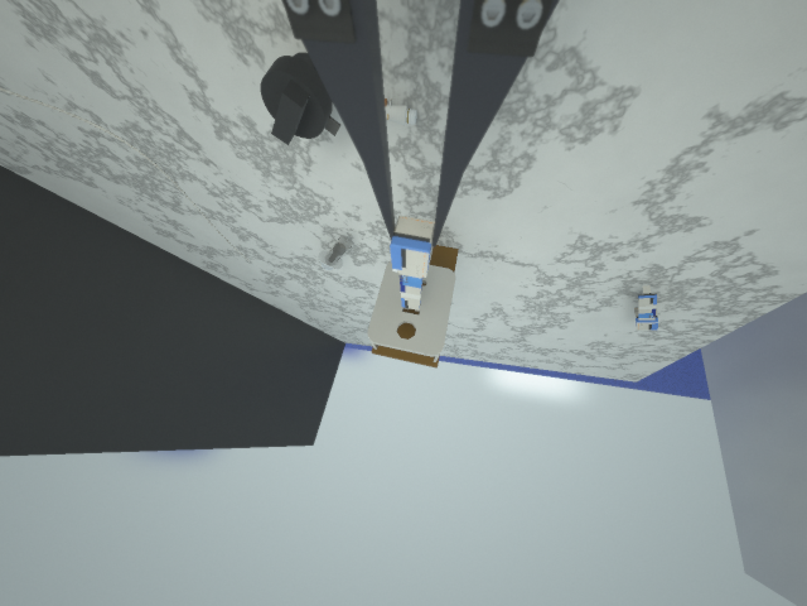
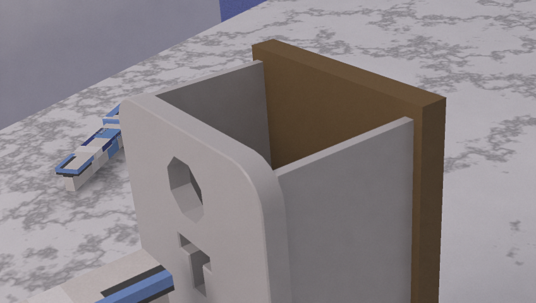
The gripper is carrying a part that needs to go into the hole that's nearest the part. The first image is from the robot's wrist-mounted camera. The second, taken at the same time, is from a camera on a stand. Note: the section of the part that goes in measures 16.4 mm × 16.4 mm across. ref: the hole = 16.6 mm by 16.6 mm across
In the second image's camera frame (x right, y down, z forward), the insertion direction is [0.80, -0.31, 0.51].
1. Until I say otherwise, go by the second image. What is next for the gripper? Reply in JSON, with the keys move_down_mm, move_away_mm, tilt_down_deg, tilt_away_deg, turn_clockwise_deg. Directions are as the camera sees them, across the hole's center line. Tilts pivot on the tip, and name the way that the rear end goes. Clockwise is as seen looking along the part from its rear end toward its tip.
{"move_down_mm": 0.0, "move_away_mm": 0.0, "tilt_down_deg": 0, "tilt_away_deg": -1, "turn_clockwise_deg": 0}
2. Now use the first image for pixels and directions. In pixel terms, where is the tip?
(412, 300)
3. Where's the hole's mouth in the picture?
(412, 305)
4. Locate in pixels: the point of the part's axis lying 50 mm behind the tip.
(412, 274)
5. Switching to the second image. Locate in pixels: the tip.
(161, 285)
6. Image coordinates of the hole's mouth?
(196, 269)
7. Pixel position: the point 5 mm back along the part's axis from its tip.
(145, 293)
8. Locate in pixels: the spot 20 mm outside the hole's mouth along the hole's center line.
(132, 299)
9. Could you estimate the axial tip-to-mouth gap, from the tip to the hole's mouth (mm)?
11 mm
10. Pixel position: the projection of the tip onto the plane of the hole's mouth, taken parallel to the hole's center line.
(196, 269)
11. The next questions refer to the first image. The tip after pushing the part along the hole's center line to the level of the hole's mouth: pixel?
(412, 305)
